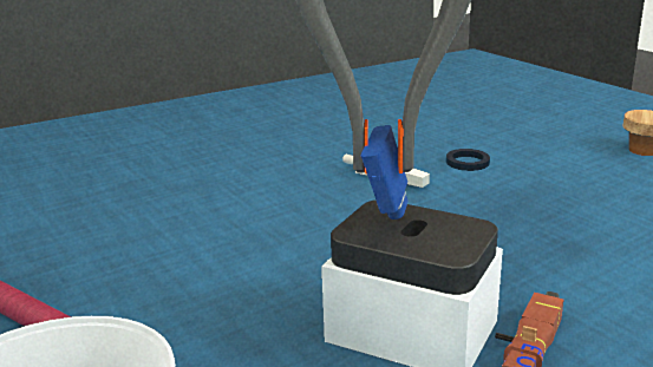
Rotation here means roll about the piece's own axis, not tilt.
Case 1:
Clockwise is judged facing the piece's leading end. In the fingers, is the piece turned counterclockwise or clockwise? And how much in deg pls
Counterclockwise, 16°
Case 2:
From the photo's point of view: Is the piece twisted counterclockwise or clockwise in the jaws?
Clockwise
